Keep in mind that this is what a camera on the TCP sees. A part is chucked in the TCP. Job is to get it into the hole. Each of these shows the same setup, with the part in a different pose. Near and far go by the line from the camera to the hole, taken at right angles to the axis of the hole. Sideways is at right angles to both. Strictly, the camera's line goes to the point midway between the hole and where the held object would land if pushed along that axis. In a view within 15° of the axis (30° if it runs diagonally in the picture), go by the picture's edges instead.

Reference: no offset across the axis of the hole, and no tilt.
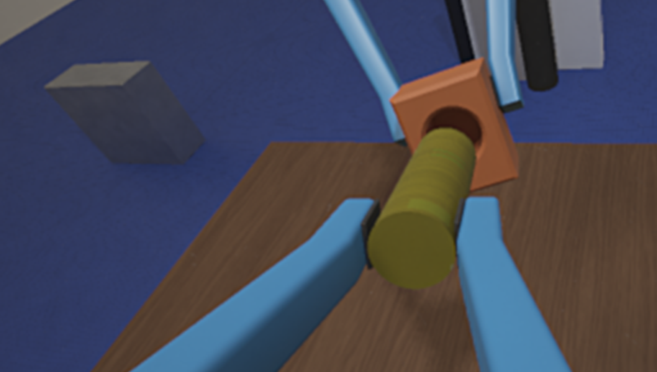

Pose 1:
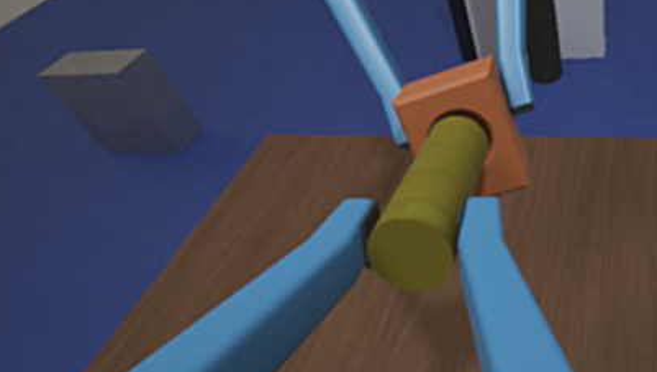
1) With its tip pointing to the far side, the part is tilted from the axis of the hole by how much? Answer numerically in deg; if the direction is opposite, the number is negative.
-5
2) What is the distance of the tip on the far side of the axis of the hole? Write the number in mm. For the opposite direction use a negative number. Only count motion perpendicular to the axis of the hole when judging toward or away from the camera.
-2
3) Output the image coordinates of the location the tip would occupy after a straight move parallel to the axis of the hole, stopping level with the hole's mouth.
(460, 137)

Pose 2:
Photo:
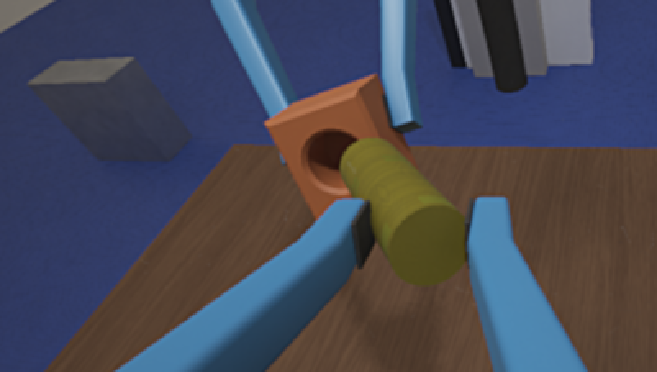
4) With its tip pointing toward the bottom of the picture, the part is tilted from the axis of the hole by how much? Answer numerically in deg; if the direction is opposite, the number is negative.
3
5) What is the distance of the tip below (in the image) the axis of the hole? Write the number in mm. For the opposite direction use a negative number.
-2
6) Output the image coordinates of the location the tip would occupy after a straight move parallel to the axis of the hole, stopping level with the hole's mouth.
(377, 158)

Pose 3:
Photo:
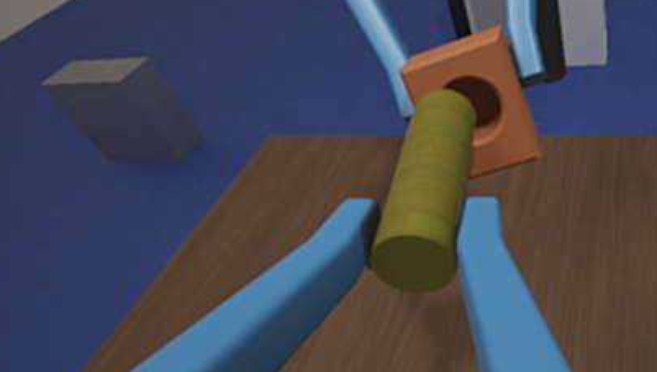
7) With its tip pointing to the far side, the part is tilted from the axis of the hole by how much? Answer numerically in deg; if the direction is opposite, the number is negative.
-16
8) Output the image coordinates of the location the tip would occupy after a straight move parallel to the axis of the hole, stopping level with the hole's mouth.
(447, 110)

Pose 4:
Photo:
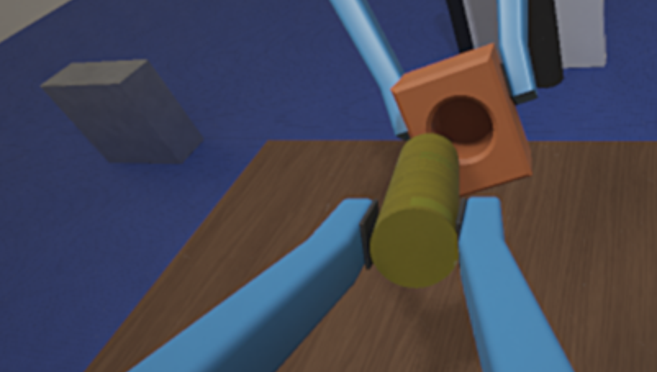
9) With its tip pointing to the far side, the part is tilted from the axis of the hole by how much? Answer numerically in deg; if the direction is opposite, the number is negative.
4
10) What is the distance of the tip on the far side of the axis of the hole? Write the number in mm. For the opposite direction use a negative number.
16
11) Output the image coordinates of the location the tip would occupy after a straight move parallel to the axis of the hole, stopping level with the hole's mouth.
(431, 157)

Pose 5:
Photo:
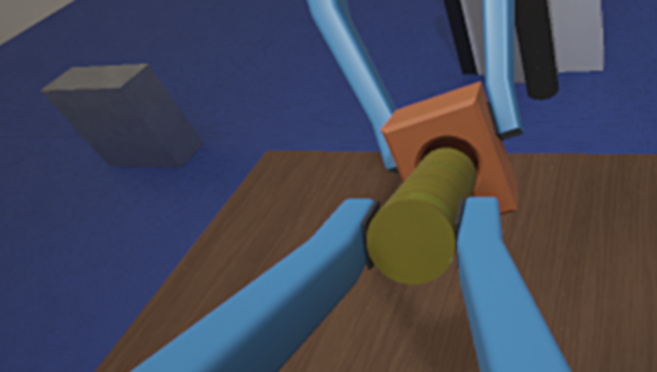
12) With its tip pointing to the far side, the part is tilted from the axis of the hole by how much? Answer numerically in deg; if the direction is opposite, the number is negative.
8
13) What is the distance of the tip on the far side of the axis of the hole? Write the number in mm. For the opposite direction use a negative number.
0
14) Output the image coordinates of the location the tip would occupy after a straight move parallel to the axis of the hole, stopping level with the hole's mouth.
(449, 169)

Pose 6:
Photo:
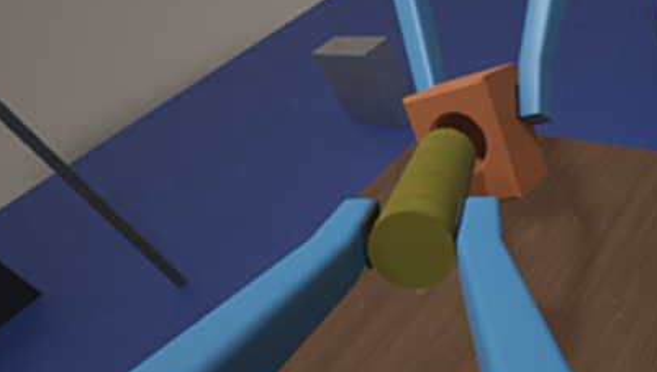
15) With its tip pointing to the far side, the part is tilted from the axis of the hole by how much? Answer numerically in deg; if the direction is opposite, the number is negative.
20
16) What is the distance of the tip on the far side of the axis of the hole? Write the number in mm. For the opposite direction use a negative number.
-2
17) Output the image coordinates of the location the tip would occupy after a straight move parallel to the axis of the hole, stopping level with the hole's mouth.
(462, 146)

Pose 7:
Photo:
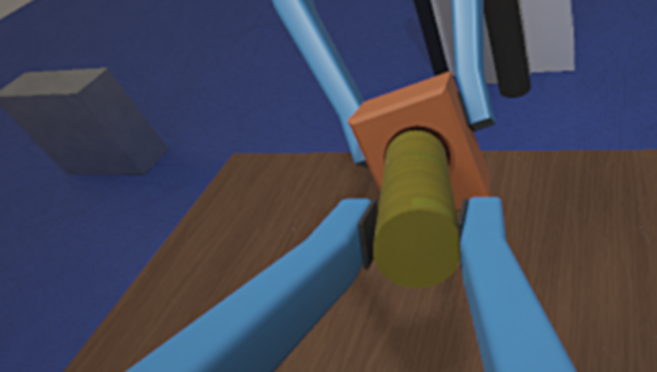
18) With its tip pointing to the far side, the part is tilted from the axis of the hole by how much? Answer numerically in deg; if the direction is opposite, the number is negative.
3
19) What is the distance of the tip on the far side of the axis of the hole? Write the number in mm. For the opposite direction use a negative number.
-2
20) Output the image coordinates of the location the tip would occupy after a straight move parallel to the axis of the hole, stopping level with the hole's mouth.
(417, 155)
